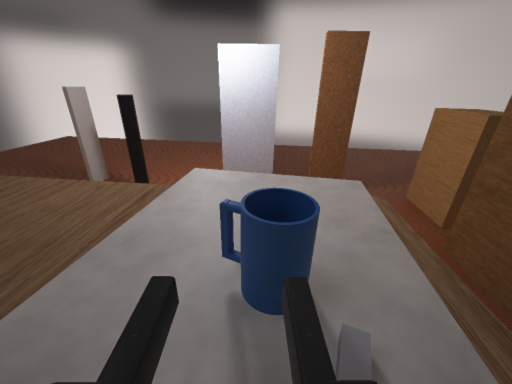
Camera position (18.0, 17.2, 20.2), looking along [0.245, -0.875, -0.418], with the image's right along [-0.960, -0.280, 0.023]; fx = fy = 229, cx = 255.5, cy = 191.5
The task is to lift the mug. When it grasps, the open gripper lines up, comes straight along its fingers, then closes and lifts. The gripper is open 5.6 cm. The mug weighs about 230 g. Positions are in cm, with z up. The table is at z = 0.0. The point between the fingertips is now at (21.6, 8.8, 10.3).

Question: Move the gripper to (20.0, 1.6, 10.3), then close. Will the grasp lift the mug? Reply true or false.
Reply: false
